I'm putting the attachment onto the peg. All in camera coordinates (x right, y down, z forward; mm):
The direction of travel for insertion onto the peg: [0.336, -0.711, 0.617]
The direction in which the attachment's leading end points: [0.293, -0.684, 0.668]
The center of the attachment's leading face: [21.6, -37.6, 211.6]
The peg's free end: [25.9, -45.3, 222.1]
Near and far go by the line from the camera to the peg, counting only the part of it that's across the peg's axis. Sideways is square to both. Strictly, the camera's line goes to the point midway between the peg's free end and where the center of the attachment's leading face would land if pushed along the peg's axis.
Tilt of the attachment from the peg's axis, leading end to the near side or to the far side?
far side
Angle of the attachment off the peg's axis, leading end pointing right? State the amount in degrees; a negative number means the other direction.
-2
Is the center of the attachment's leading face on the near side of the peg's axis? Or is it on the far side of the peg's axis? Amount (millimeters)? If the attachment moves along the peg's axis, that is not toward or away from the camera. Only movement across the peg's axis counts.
3 mm to the near side
